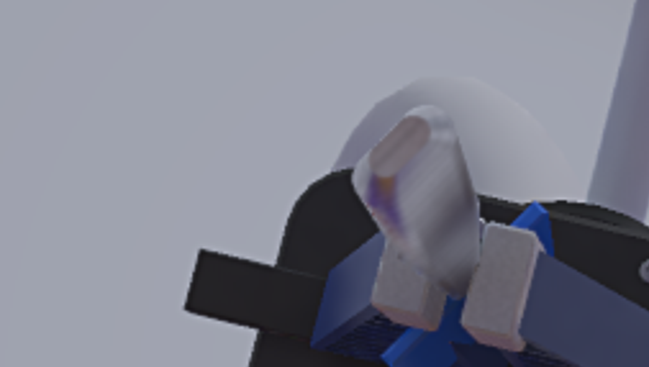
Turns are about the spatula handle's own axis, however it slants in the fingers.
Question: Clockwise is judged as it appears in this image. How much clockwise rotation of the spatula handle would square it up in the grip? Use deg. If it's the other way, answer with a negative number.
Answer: -30
